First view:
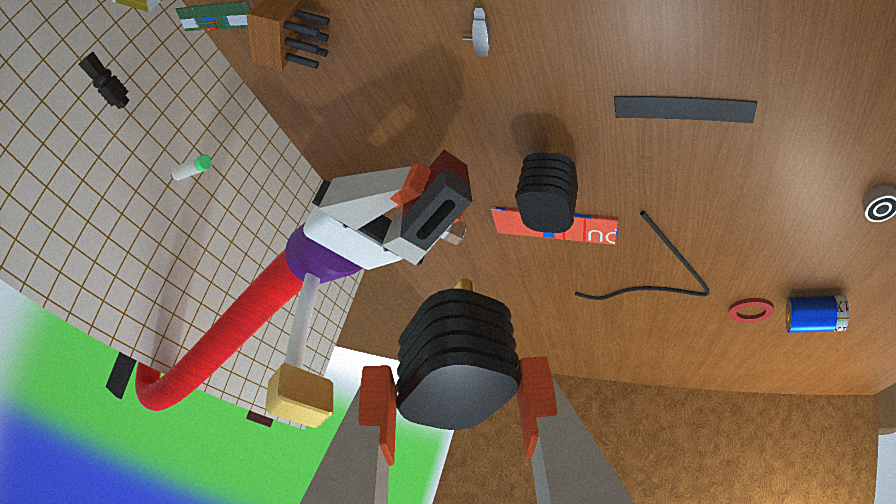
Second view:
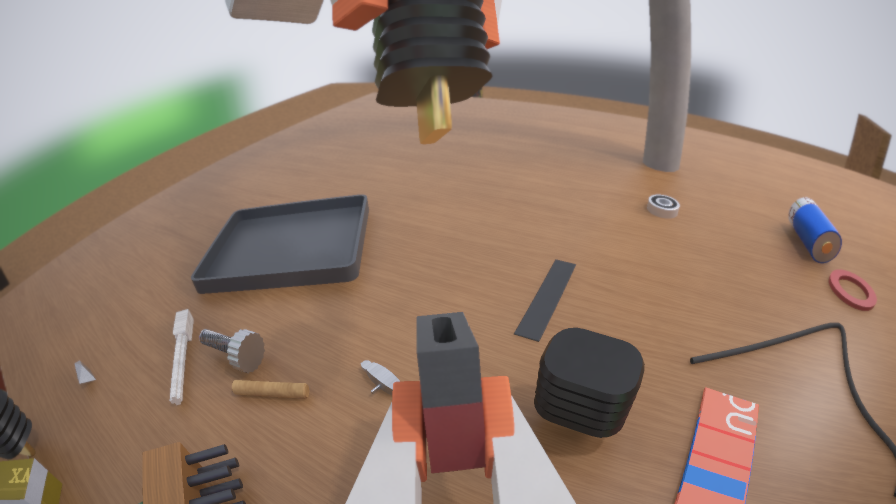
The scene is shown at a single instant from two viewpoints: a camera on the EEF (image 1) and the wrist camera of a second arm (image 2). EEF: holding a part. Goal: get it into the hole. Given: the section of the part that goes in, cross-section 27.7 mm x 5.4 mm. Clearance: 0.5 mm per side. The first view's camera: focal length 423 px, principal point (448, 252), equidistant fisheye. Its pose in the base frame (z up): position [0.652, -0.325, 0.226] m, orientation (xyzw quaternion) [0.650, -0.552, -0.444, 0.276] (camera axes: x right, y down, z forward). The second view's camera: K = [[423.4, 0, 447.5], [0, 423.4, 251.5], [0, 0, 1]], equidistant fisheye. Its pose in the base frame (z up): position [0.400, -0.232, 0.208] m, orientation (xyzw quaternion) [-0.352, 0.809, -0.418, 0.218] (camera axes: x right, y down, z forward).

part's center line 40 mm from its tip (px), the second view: (424, 21)
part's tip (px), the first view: (451, 301)
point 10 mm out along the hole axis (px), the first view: (435, 232)
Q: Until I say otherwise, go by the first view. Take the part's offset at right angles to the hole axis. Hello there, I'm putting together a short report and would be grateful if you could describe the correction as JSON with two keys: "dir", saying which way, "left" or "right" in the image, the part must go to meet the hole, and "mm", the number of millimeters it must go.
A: {"dir": "left", "mm": 6}
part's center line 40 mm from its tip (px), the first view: (456, 389)
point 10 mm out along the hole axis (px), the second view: (440, 296)
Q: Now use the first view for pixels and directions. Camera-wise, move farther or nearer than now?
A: Farther
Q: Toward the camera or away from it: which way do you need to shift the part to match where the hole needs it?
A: Away
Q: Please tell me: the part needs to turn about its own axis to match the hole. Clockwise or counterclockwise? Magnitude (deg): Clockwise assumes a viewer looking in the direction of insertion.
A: clockwise, 10°
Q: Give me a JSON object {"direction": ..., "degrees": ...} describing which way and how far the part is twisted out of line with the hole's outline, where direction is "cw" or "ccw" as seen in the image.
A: {"direction": "ccw", "degrees": 10}
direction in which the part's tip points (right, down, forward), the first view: [-0.03, -0.64, 0.77]
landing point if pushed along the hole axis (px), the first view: (447, 214)
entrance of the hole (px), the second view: (443, 328)
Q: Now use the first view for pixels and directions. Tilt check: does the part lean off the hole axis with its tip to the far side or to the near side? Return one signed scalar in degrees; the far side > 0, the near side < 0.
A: 0
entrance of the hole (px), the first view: (435, 220)
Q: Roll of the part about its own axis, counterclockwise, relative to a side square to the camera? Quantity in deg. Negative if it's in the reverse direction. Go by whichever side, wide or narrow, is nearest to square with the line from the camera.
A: -30
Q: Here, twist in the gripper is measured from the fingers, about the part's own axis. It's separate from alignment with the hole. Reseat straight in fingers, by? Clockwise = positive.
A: -30°
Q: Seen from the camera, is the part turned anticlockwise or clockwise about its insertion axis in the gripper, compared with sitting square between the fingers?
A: Clockwise
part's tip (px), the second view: (434, 137)
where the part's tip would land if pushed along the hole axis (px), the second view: (450, 322)
